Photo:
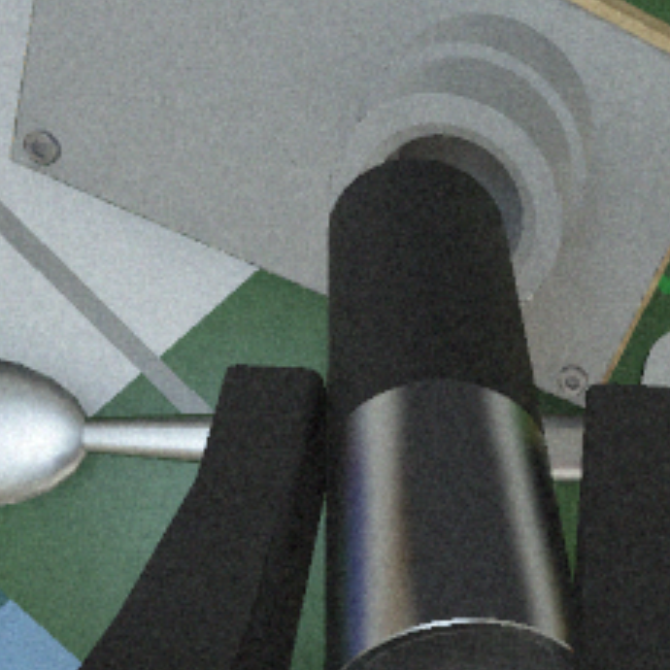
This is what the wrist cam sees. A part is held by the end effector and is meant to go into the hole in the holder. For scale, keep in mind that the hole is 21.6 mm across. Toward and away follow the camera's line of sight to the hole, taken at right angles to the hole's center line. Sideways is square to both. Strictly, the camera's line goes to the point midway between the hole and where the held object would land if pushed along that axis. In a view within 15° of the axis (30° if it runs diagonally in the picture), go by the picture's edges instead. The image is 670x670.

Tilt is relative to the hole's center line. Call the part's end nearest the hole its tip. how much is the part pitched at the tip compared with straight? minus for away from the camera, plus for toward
+4.8°
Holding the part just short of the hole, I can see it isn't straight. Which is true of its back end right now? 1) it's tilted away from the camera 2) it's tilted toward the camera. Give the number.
1
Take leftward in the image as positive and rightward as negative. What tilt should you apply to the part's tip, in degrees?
-15.8°
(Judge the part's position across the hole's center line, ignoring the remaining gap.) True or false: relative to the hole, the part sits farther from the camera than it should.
False
